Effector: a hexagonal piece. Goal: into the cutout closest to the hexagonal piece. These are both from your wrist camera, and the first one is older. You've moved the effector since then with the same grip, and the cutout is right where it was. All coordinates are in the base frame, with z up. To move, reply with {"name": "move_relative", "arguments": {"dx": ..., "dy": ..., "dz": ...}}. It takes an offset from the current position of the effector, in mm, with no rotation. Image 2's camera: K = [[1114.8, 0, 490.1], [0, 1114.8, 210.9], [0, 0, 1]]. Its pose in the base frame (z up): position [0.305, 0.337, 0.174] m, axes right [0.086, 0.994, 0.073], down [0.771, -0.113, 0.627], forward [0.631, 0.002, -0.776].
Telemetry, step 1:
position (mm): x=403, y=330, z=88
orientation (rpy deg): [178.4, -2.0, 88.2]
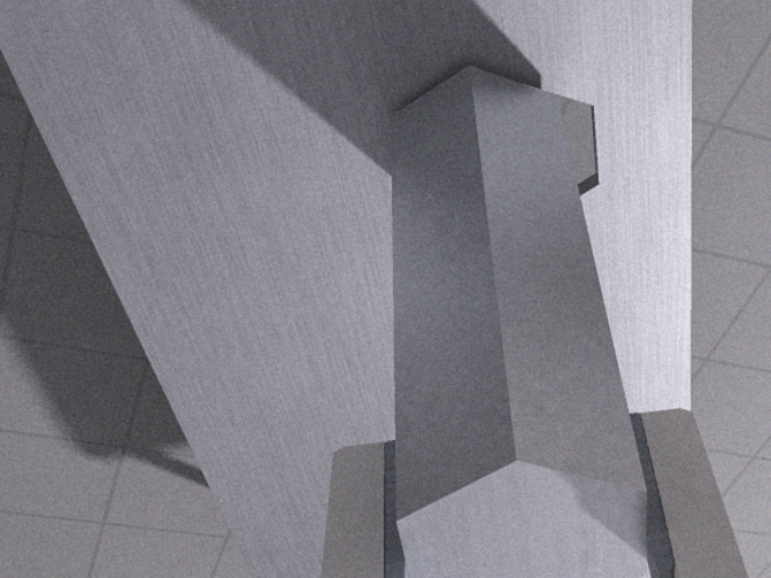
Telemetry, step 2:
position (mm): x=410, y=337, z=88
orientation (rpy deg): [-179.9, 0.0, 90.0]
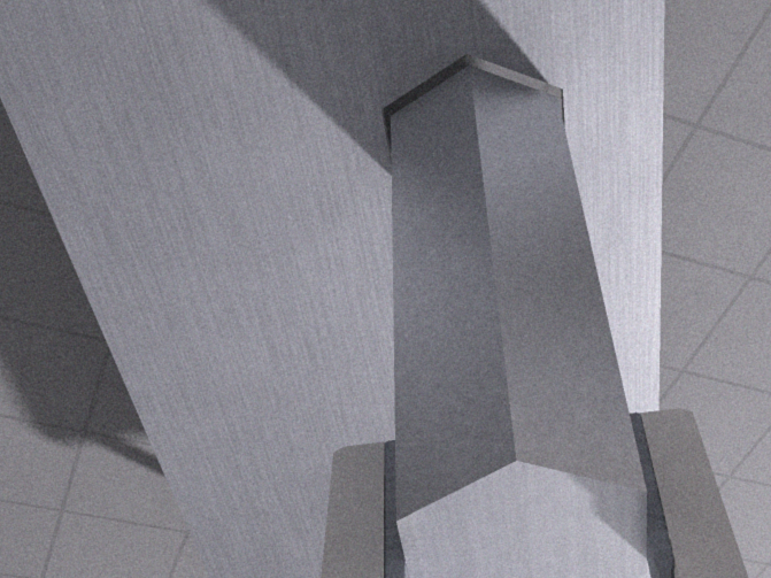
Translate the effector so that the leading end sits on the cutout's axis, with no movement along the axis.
{"name": "move_relative", "arguments": {"dx": 0, "dy": 0, "dz": 0}}
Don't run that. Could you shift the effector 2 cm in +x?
{"name": "move_relative", "arguments": {"dx": 20, "dy": 0, "dz": 0}}
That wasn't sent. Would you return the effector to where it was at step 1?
{"name": "move_relative", "arguments": {"dx": -7, "dy": -7, "dz": 0}}
